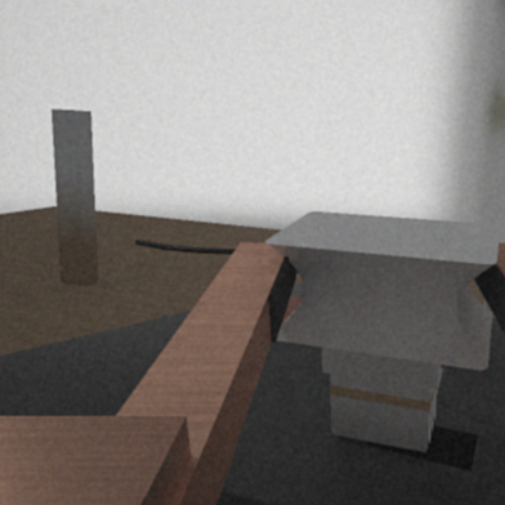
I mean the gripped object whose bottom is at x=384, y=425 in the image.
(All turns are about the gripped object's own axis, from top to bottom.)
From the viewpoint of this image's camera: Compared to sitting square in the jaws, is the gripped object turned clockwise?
yes
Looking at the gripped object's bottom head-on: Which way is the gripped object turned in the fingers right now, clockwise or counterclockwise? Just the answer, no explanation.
counterclockwise
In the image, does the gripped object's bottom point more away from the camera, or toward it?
away
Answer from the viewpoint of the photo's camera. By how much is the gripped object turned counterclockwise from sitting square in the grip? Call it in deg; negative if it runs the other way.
-16
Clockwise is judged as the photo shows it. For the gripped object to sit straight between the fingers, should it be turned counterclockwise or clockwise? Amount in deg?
counterclockwise, 16°
